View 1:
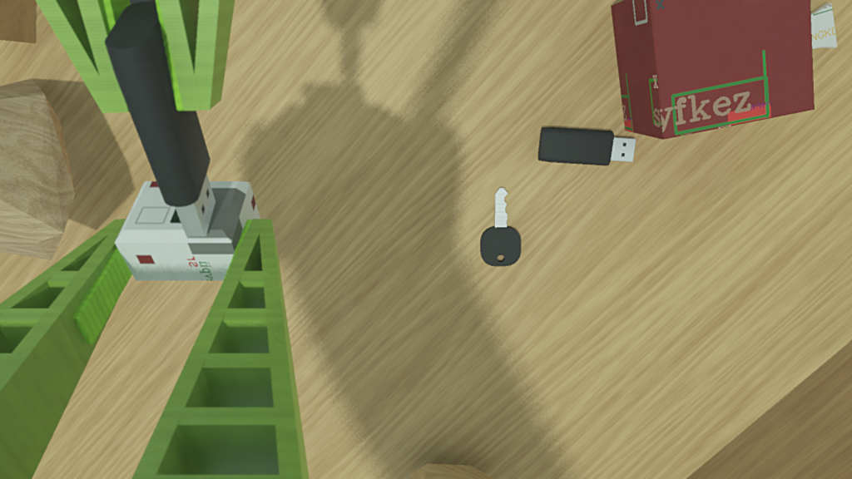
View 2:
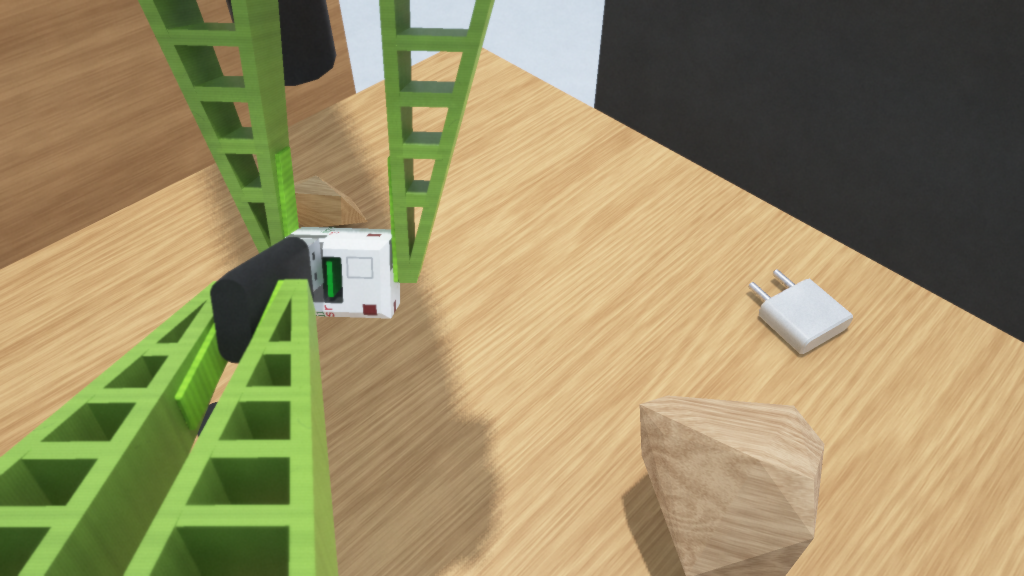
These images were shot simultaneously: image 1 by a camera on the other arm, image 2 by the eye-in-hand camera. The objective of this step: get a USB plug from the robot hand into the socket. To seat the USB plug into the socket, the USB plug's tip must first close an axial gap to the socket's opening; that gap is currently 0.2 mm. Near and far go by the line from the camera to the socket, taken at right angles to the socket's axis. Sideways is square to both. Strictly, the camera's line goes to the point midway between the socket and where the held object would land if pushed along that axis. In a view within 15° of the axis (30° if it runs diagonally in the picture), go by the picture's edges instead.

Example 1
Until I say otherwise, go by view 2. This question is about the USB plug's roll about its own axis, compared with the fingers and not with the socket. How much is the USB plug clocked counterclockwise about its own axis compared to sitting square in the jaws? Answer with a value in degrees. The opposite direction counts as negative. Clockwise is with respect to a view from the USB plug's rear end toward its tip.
0
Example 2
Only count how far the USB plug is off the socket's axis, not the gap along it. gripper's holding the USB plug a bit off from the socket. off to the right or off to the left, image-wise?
to the left
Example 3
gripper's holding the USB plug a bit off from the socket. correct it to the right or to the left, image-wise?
to the right
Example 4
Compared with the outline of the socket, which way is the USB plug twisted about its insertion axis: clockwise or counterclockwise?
It's twisted counterclockwise.
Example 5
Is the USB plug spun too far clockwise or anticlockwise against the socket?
anticlockwise
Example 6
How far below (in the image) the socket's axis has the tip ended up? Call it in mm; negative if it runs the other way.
-5
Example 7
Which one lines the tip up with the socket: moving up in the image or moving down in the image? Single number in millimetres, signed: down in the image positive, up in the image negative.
5
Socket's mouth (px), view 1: (187, 204)
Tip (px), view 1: (201, 219)
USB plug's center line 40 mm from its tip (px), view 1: (150, 67)
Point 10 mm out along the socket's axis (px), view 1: (174, 173)
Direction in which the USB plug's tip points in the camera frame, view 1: [-0.03, 0.69, 0.73]
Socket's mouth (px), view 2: (332, 280)
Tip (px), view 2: (313, 260)
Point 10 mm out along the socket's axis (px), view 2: (321, 291)
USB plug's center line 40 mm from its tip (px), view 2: (250, 308)
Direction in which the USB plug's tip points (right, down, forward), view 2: [0.06, -0.28, 0.96]
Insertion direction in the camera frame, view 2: [0.03, -0.28, 0.96]
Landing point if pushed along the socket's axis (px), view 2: (313, 260)
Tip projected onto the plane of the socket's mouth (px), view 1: (201, 219)
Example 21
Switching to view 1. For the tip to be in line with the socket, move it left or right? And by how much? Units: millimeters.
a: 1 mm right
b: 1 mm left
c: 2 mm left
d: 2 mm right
c
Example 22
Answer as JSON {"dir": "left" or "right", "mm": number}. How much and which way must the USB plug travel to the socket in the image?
{"dir": "left", "mm": 2}
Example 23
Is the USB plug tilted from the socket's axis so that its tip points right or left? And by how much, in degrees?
Left, 2°
